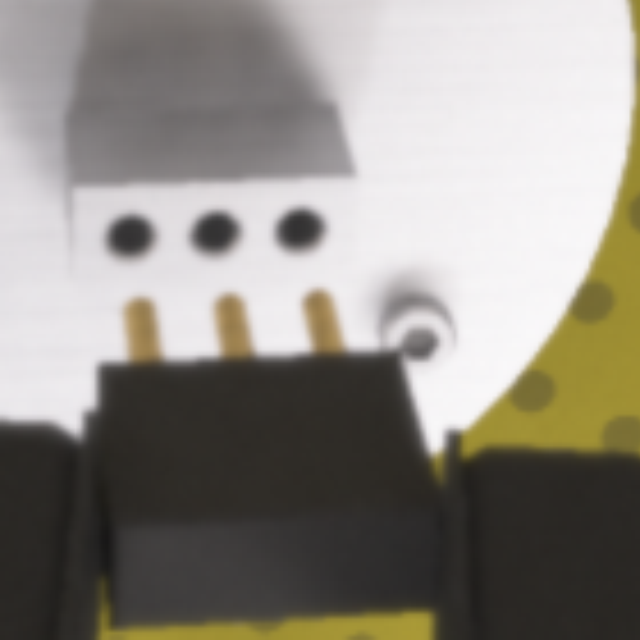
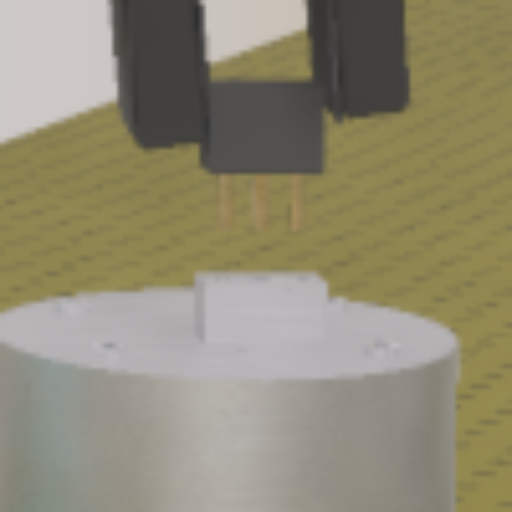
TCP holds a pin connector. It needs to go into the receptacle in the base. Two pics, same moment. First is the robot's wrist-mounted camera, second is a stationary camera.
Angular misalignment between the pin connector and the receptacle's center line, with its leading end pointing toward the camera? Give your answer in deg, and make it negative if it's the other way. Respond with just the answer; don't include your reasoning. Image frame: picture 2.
0
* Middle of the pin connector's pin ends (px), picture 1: (229, 308)
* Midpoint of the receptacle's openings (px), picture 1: (216, 234)
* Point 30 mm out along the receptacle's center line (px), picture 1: (285, 611)
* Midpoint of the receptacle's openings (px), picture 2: (260, 278)
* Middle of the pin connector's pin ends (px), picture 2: (261, 228)
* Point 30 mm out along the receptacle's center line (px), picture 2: (263, 64)
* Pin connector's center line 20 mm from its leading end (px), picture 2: (263, 85)
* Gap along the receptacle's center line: 7.0 mm
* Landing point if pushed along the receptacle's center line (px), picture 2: (260, 278)
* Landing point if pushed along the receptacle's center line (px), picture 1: (215, 234)
